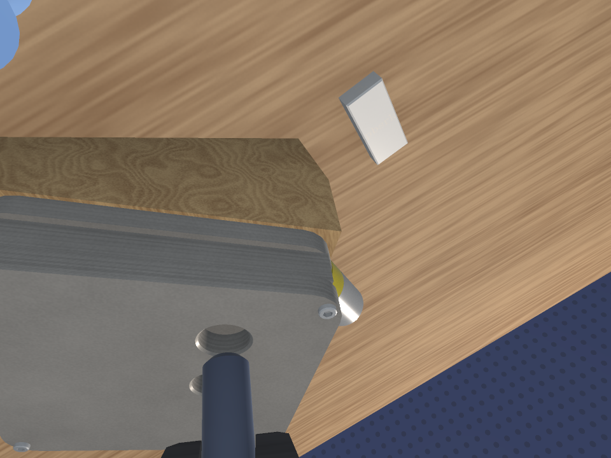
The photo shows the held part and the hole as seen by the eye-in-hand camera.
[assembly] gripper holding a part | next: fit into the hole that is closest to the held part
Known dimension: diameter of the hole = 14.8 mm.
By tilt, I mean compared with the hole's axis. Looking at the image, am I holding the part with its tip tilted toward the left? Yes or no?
Yes

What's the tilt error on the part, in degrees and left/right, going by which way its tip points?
4° left

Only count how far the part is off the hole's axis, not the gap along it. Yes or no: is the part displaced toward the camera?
No

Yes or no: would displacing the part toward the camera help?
Yes

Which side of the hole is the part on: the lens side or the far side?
the far side

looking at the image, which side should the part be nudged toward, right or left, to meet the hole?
left

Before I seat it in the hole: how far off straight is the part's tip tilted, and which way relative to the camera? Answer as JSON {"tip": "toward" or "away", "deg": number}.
{"tip": "toward", "deg": 5}

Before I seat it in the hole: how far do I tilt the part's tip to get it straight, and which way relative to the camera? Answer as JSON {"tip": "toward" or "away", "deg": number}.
{"tip": "away", "deg": 5}

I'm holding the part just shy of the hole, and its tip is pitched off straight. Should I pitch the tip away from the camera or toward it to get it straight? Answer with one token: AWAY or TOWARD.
AWAY
